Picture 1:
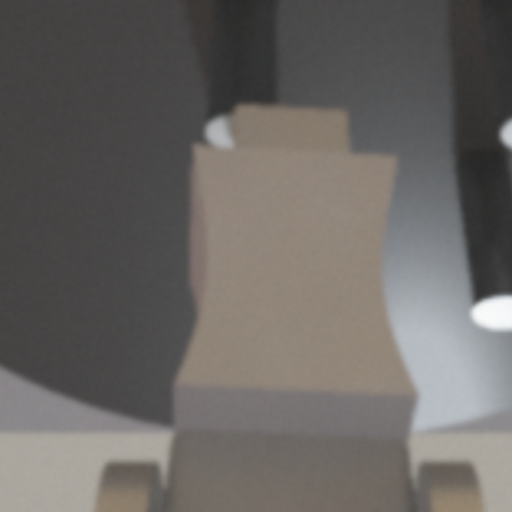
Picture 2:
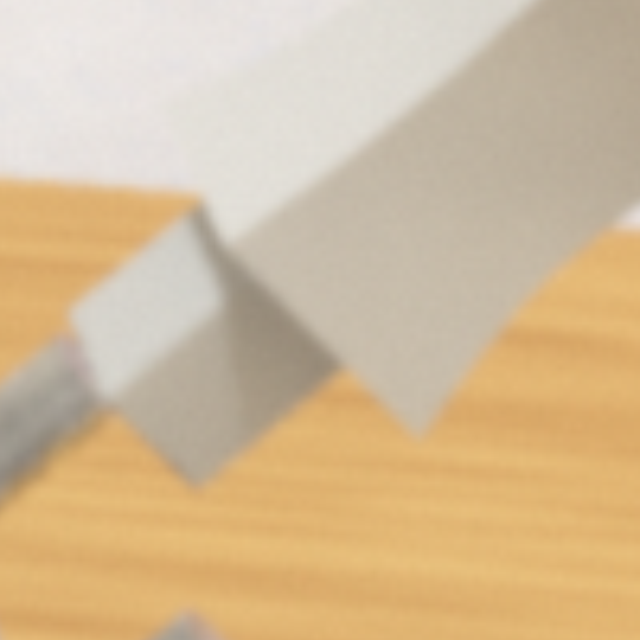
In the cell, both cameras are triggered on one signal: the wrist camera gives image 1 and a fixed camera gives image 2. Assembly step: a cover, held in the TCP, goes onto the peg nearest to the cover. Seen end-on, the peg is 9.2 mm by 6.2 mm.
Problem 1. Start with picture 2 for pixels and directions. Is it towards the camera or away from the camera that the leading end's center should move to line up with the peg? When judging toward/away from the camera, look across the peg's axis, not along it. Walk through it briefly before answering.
Picture 2: leading end at (131, 401), peg at (89, 373)
Picture 1: leading end at (288, 140), peg at (241, 132)
Let g be the gap along the axis, d the offset away from picture 2's camera, and s the offset downward in picture 2
s ≈ 3.5 mm
In picture 2 it looks 0.9 mm out along the axis: 0.98 g + 0.17 d = 0.9
In picture 1 it looks 6.0 mm across the axis (right is positive): -0.87 d + 0.49 s = 6.0
Solving: g = 1.8 mm, d = -4.9 mm
Final answer: away
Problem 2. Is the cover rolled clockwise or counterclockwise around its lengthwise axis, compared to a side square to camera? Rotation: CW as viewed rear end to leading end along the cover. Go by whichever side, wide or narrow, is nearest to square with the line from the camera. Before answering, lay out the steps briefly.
Across its leading end, its midline runs from (81, 353) to (179, 449)
Square to the camera, that would run from (80, 342) to (181, 460)
So it's rolled about 28° counterclockwise
Final answer: counterclockwise
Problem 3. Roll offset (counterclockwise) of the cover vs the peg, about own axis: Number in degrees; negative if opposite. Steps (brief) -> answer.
Across its leading end, its midline runs from (81, 353) to (179, 449)
Matched to the peg, that would run from (83, 356) to (178, 446)
So it's rolled about 4° clockwise
Final answer: -4
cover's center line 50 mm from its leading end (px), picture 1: (289, 468)
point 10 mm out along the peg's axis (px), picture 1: (239, 186)
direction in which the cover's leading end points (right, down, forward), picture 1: [0.00, -0.70, 0.71]
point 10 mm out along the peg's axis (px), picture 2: (195, 284)
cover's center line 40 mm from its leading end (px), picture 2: (560, 45)
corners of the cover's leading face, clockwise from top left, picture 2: (63, 309), (160, 404), (199, 495), (100, 399)
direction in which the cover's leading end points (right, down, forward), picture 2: [-0.77, 0.64, -0.03]
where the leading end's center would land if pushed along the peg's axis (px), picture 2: (111, 418)
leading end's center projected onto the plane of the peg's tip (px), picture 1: (288, 130)
